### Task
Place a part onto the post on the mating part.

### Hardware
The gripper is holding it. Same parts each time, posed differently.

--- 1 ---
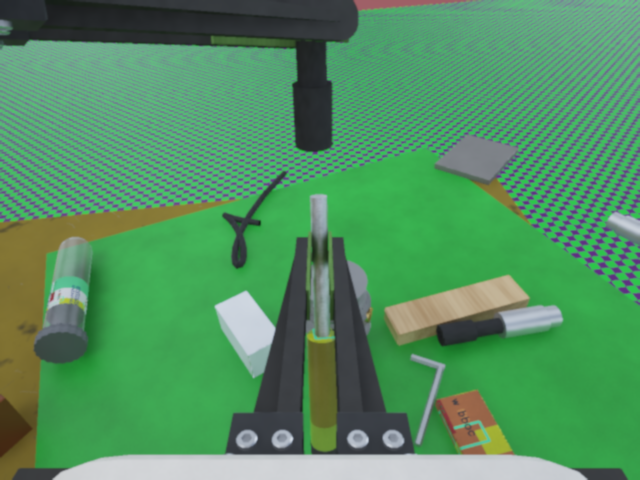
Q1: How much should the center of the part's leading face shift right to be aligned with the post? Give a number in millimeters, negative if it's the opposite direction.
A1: 1

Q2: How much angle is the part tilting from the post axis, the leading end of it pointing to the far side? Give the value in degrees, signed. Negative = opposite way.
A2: 14

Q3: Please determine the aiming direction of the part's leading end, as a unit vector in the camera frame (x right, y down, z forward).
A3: [0.02, 0.85, 0.53]

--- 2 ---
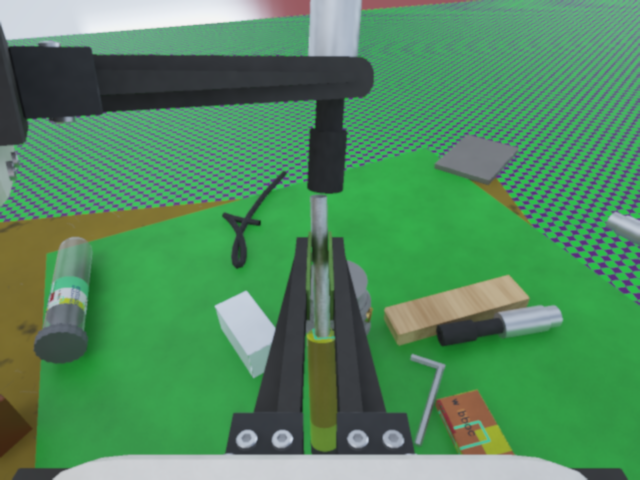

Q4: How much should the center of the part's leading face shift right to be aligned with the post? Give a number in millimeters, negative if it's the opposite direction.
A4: -3

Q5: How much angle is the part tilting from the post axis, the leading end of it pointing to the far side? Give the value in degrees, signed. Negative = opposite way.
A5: 2

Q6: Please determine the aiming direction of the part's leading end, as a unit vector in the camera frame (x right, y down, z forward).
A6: [-0.05, 0.94, 0.34]

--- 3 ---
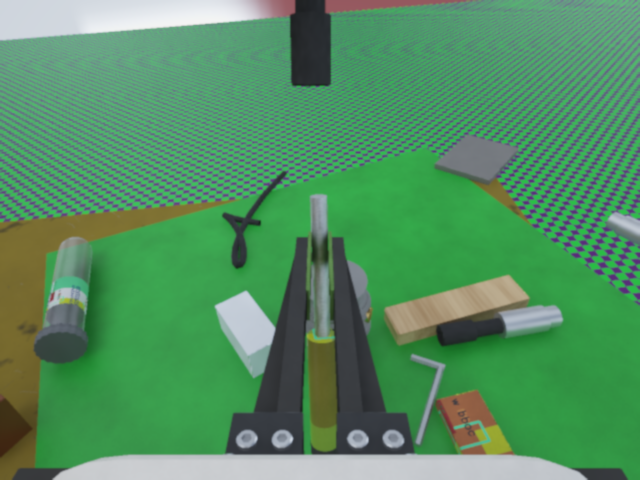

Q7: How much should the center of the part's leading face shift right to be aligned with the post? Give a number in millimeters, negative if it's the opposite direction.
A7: 2

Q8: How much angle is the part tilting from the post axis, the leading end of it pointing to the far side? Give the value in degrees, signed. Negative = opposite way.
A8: -1

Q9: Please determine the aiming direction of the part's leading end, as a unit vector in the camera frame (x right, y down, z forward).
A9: [0.01, 0.96, 0.28]
